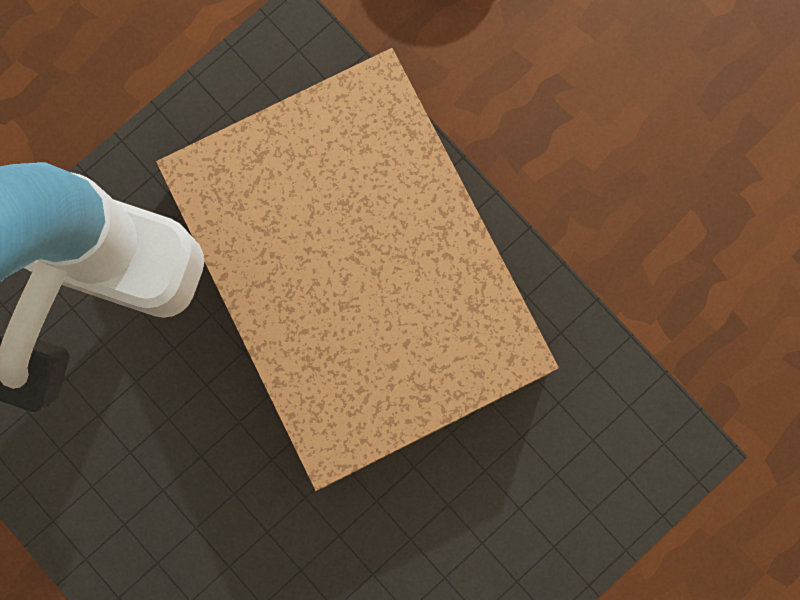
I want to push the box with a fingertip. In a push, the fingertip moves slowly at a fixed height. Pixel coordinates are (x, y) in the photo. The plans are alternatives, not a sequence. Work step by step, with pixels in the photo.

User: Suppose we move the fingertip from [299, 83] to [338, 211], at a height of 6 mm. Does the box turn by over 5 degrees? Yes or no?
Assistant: Center of mass: [356, 270]
The line of the push goes through the center of mass.
That leaves almost no lever to turn it.
Answer: No

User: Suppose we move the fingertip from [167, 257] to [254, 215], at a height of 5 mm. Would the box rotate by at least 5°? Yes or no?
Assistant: Center of mass: [356, 270]
Looking along the push, its line passes 63 mm left of the center of mass.
Pushing on the left turns it clockwise.
Answer: Yes

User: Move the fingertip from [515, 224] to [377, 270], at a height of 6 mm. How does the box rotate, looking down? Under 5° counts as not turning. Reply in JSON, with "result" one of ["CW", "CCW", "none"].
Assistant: Center of mass: [356, 270]
The line of the push goes through the center of mass.
That leaves almost no lever to turn it.
Answer: {"result": "none"}
